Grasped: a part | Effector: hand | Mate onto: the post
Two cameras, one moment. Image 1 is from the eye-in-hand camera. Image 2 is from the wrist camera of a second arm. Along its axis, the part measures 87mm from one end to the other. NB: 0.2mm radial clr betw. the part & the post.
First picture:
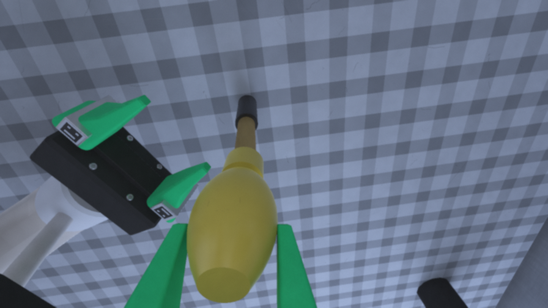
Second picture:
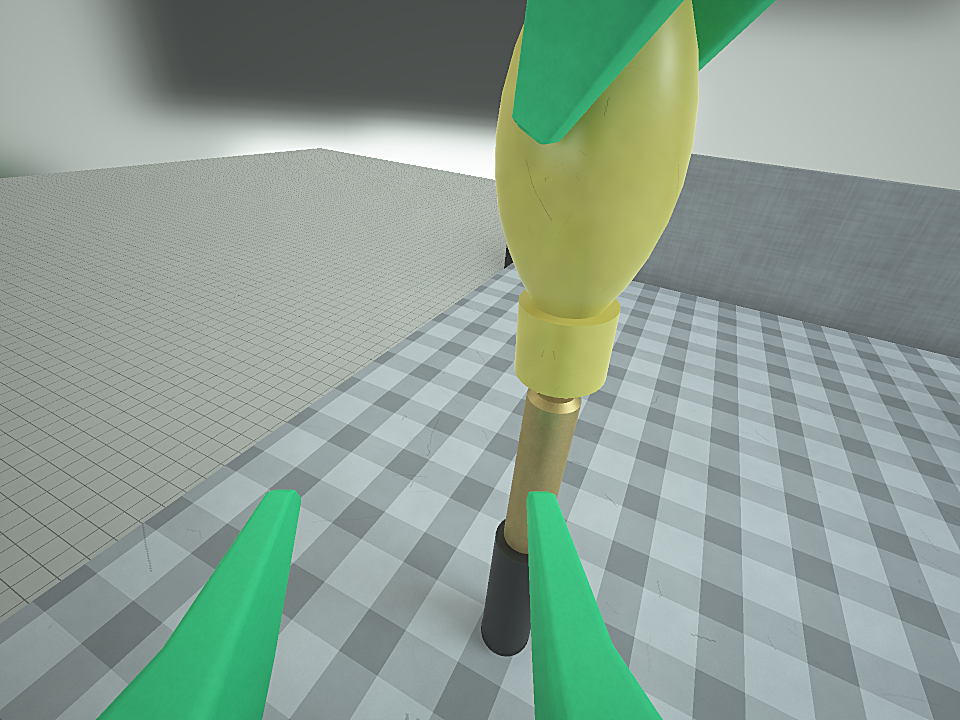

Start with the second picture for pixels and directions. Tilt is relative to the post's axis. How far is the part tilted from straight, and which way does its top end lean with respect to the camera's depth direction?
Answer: 2 degrees, top end toward the camera
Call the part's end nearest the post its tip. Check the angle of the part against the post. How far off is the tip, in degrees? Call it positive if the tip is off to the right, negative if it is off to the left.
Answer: +3°
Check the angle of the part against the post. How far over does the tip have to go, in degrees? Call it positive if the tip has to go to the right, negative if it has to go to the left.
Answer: -3°
